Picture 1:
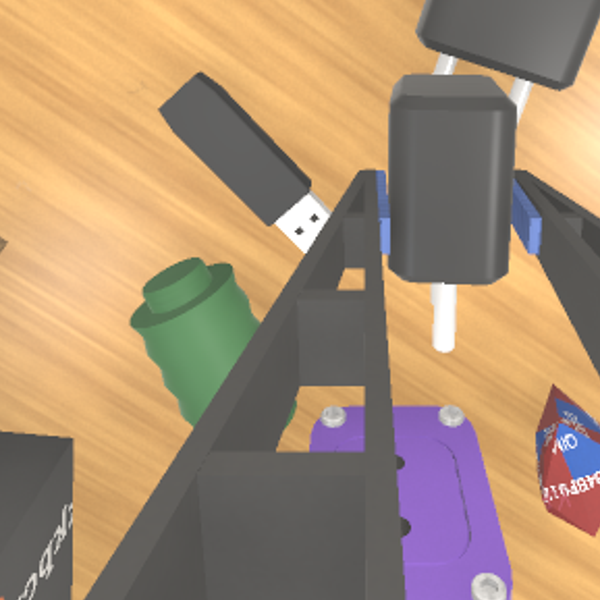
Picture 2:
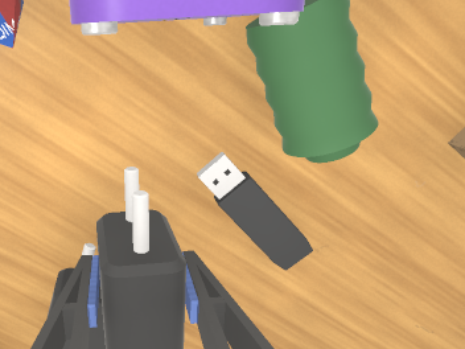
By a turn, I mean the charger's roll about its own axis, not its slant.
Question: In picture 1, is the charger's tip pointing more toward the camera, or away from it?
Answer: Away

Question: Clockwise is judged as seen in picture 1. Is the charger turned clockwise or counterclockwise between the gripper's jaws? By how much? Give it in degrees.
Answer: 5 degrees clockwise
